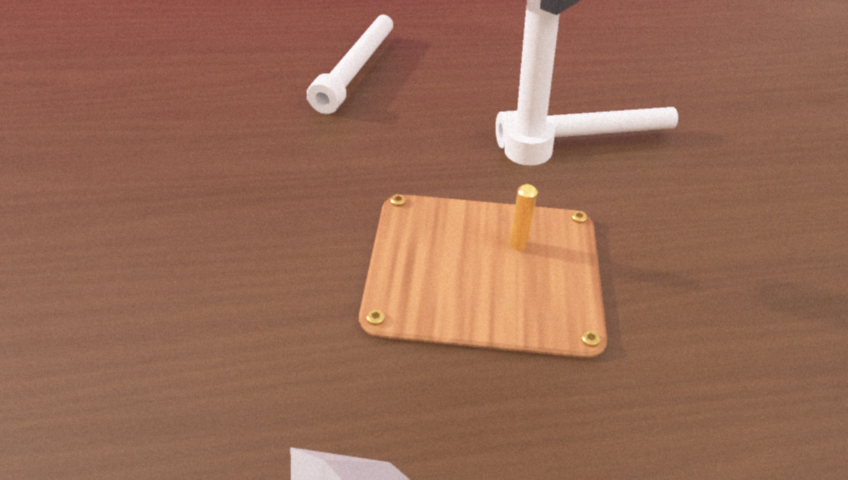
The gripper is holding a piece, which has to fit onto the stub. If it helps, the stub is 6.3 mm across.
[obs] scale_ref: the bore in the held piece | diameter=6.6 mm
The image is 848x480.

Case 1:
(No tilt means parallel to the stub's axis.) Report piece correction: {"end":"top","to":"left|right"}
{"end":"top","to":"right"}

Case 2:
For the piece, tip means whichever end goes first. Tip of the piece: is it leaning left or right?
Right.

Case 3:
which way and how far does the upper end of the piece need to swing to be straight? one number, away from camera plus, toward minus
+2.4°

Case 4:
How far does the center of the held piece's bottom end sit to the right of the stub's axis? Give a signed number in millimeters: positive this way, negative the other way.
-1.9

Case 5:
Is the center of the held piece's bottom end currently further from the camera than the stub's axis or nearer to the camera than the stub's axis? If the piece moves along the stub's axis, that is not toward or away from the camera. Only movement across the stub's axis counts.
Further

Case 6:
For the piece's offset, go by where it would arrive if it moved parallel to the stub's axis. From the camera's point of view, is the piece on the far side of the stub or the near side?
The far side
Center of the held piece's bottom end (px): x=528, y=151
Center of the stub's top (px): x=528, y=189
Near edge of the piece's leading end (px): x=525, y=165
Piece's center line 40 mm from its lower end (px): x=540, y=33
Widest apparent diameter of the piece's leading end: 47 px
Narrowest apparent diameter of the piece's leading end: 28 px
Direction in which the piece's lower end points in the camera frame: [0.02, 0.71, 0.70]
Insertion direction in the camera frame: [-0.04, 0.73, 0.68]
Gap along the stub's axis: 13.5 mm
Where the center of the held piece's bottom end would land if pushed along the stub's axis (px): x=522, y=185
